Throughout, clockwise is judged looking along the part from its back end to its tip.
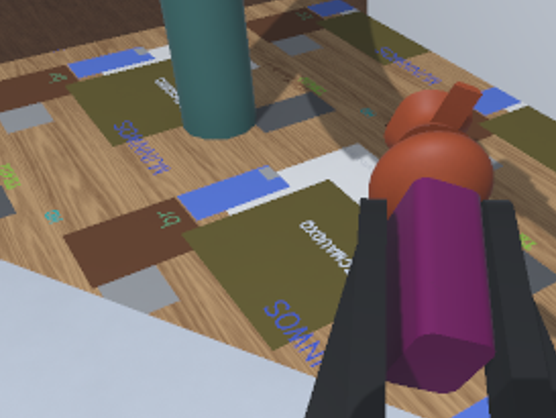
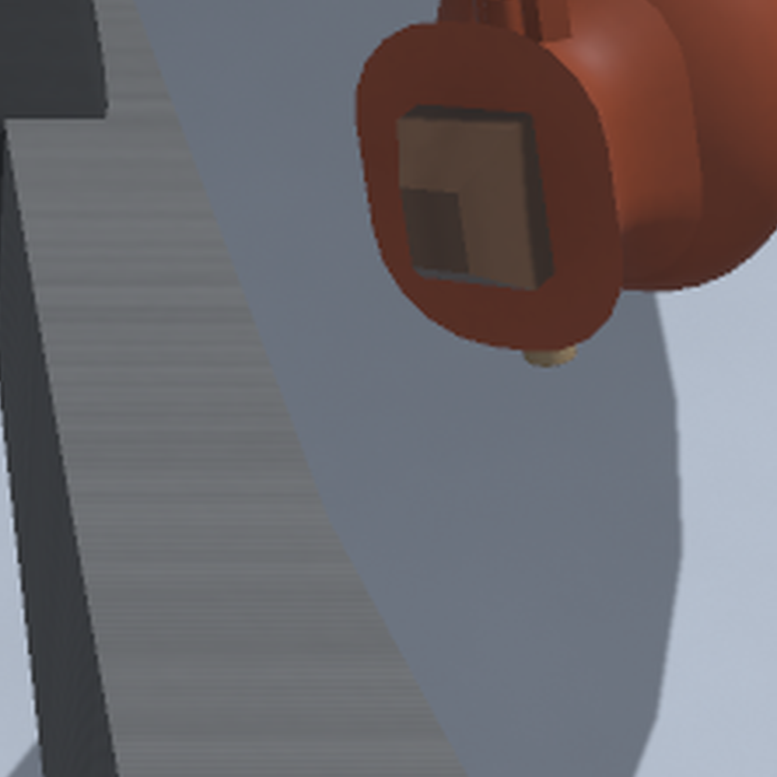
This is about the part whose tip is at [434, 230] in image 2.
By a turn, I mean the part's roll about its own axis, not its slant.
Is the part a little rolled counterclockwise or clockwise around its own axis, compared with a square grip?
clockwise
